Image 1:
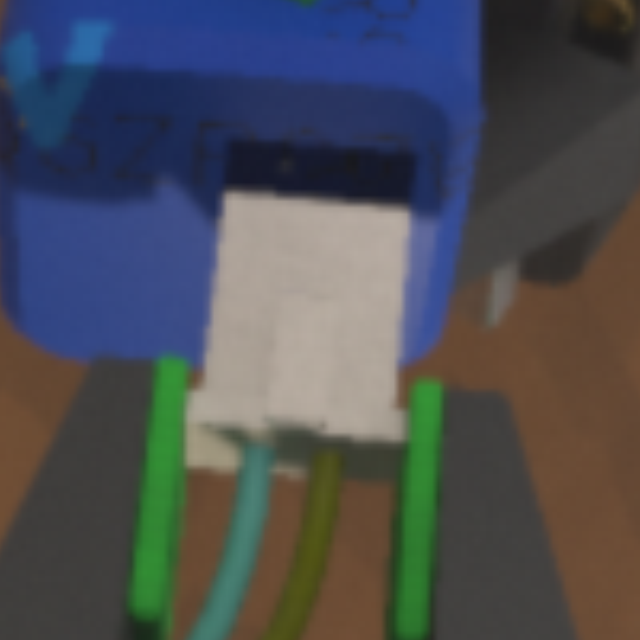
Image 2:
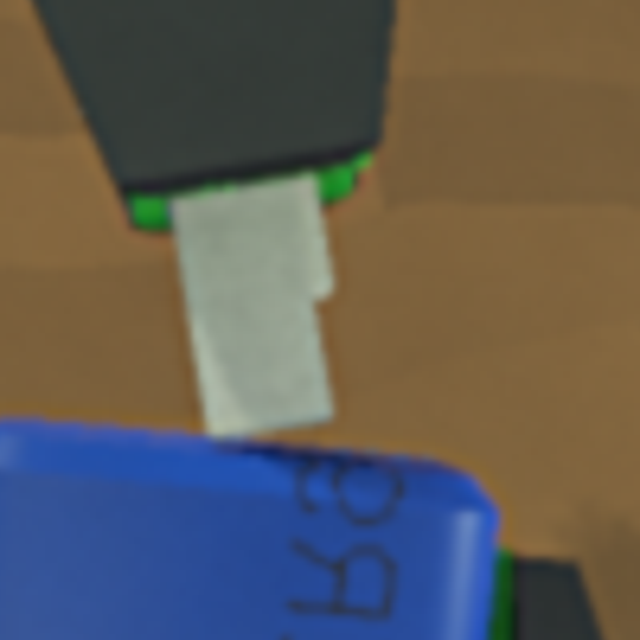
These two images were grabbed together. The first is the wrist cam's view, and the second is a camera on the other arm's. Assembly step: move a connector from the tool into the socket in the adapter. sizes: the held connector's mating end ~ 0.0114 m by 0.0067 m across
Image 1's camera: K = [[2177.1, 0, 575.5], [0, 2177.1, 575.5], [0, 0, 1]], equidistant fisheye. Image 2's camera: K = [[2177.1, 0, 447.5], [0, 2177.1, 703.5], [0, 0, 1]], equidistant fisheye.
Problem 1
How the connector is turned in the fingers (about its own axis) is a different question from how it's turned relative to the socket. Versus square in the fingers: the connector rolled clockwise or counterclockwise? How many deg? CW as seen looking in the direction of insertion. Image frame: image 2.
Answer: 0.0 degrees
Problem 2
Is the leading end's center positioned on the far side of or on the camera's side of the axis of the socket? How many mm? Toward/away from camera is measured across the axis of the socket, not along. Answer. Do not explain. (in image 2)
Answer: camera's side, 0.1 mm
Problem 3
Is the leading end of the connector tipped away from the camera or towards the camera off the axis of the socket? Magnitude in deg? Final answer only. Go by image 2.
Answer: towards, 1.6 degrees
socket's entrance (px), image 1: (318, 185)
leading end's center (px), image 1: (315, 223)
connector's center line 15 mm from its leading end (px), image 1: (294, 444)
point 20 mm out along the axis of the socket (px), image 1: (305, 439)
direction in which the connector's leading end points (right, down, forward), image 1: [0.04, -0.95, 0.32]
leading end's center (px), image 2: (269, 431)
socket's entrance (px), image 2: (307, 456)
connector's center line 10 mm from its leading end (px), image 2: (239, 257)
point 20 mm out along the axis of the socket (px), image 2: (344, 105)
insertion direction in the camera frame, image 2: [-0.11, 0.98, 0.14]
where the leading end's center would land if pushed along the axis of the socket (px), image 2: (267, 452)
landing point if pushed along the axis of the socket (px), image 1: (316, 210)
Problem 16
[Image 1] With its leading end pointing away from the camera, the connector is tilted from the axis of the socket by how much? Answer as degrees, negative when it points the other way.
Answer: -15.4
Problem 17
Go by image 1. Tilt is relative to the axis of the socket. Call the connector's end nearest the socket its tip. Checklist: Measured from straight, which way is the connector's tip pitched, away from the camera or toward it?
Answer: The tip is pitched 15.4° toward the camera.
